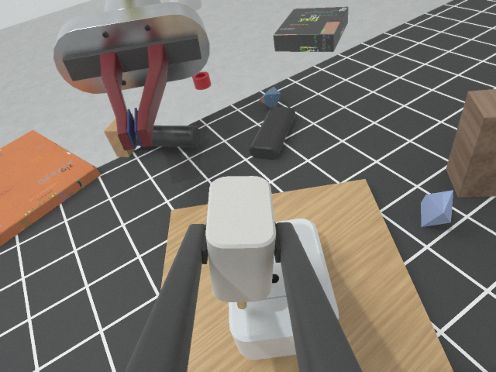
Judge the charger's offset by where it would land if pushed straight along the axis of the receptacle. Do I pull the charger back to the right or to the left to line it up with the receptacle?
right
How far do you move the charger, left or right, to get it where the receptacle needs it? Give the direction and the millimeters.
17 mm right
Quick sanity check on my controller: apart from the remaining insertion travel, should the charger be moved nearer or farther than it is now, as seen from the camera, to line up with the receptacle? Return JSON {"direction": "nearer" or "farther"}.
{"direction": "farther"}
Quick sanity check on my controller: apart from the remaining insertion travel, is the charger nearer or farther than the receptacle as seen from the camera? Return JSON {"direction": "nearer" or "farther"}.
{"direction": "nearer"}
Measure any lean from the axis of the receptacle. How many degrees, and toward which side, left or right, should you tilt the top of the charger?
10 degrees, left
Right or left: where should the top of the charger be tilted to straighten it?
left
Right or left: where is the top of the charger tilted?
right
